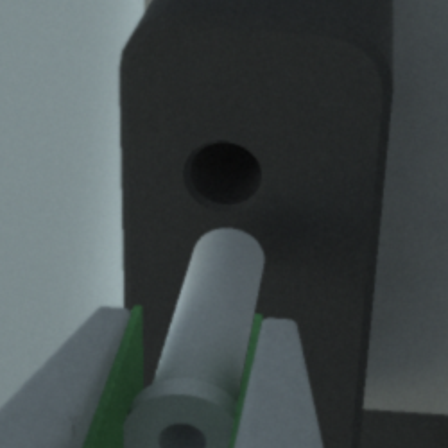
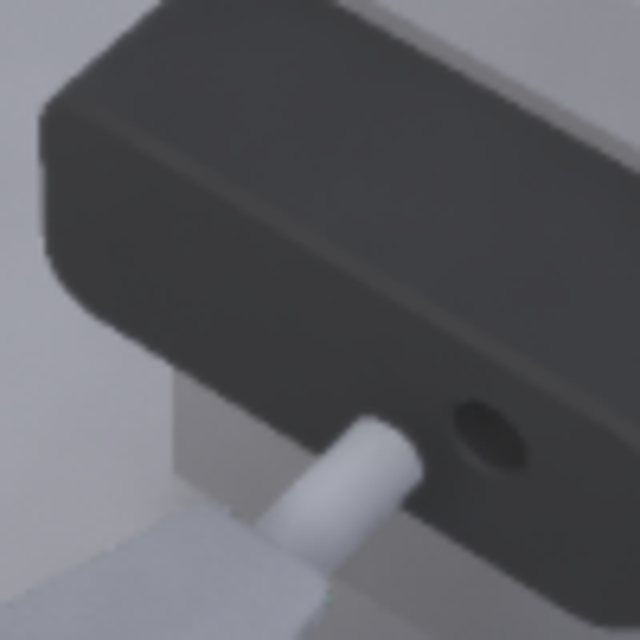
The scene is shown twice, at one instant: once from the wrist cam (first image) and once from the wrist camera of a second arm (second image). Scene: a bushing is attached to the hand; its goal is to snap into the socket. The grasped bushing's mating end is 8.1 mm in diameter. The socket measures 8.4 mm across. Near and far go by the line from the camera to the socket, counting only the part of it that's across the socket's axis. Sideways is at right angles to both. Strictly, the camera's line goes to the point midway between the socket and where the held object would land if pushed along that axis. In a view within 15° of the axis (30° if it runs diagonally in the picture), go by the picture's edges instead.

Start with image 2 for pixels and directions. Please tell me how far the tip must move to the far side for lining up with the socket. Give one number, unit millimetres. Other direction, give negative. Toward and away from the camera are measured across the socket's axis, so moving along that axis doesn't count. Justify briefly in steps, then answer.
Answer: Image 2: tip at (386, 453), socket at (486, 440)
Image 1: tip at (228, 258), socket at (225, 176)
Let g be the gap along the axis, d the offset away from image 2's camera, and s the offset to the right in image 2
s ≈ -5.9 mm
In image 2 it looks 7.3 mm out along the axis: 0.84 g + 0.55 d + 0.01 s = 7.3
In image 1 it looks 3.0 mm across the axis (right is positive): 0.99 d + 0.17 s = 3.0
Solving: g = 6.1 mm, d = 4.0 mm
=> -4.0

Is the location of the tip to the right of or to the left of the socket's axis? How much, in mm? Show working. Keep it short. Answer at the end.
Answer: Tip at (386, 453), socket at (486, 440)
Gap along the axis ≈ 6.1 mm
Pushed straight in, it lands at (425, 414)
Its miss has a component of 62.7 px left
Scale that way ≈ 10.71 px/mm
Offset = 62.7 / 10.71 = 5.9 mm
=> left, 5.9 mm
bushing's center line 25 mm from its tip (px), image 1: (188, 419)
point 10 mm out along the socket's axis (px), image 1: (210, 225)
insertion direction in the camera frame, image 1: [0.00, -0.39, 0.92]
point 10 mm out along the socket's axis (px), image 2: (423, 507)
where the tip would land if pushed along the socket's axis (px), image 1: (236, 228)
